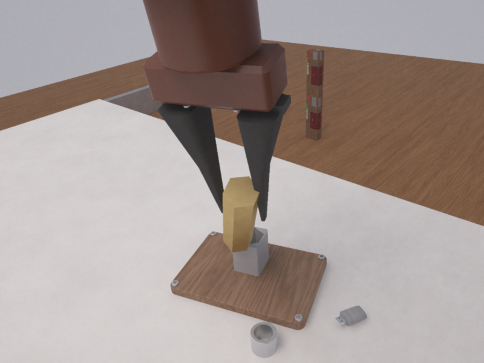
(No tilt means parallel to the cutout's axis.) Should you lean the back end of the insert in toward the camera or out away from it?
away

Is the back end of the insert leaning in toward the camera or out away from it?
toward

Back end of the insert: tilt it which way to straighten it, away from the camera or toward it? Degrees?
Away from the camera, 32°

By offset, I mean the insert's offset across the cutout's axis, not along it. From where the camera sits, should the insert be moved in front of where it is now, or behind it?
behind

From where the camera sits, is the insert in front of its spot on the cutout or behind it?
in front

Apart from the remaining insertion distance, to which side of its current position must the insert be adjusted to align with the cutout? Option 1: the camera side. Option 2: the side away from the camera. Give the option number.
2

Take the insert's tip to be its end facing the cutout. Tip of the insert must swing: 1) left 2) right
2

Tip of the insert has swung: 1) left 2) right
1

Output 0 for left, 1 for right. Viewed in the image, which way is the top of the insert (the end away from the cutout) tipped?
1

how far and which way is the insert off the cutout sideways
12 mm left
